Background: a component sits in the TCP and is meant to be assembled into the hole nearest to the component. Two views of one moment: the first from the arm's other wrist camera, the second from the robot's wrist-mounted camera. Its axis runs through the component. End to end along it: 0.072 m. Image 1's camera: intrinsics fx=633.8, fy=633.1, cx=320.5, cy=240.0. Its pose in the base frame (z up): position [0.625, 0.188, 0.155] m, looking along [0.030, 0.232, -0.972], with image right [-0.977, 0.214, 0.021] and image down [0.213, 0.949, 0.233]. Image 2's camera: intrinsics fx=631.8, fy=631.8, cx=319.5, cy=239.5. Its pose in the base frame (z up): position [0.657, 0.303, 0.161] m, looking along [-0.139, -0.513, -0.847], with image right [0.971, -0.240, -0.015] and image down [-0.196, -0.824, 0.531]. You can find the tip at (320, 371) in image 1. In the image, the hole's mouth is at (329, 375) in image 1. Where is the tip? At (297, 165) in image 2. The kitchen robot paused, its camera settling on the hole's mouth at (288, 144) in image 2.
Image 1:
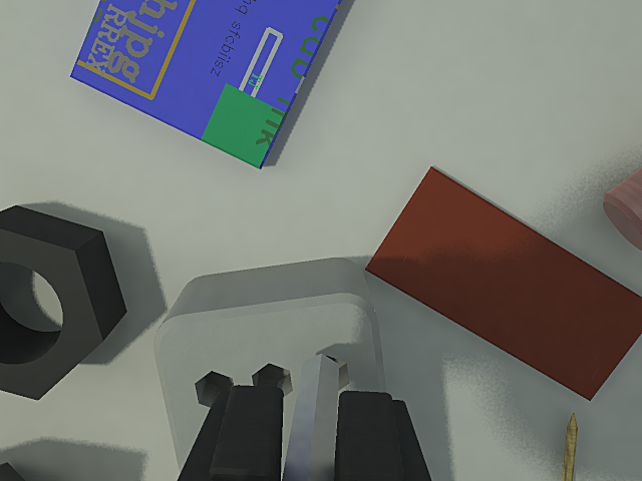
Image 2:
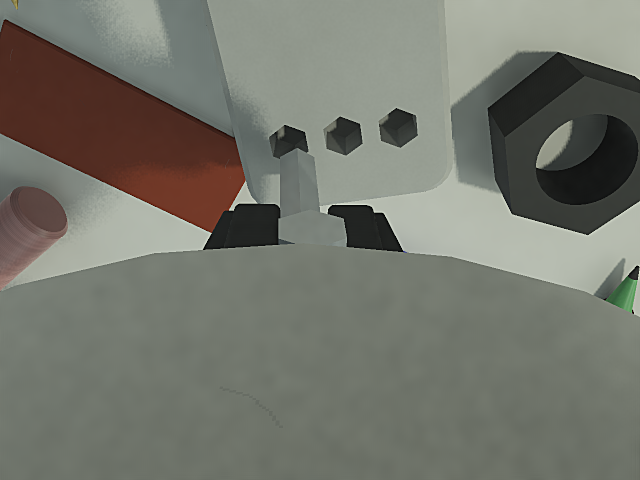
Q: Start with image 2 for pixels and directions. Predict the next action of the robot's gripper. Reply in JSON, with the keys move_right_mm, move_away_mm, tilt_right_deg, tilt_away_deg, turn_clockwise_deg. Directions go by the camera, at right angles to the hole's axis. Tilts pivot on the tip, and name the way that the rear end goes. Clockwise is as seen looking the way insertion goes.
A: {"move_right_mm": -2.4, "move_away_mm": -2.7, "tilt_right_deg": -4, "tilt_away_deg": 1, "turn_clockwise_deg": -11}
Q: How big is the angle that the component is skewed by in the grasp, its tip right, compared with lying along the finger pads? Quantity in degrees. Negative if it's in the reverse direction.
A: -2
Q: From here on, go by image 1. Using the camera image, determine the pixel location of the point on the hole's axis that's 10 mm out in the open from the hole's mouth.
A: (330, 397)
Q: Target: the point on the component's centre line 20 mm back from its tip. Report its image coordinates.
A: (315, 420)
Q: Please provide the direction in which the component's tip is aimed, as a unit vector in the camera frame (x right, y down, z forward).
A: [0.05, -0.24, 0.97]
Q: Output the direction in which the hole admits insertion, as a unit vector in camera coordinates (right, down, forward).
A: [-0.02, -0.23, 0.97]
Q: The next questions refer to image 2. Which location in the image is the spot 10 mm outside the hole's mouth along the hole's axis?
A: (286, 163)
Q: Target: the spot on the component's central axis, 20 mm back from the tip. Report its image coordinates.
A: (299, 207)
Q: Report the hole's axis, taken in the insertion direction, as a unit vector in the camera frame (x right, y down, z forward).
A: [0.01, -0.53, 0.85]
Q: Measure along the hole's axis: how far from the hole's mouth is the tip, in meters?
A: 0.0046 m
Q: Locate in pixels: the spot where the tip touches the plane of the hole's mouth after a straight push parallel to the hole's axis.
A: (297, 156)
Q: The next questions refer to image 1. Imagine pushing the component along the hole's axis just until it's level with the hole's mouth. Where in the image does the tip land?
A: (320, 362)
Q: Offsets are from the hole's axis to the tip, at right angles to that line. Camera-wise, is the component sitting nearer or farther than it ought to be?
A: nearer
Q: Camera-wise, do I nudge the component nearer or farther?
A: farther
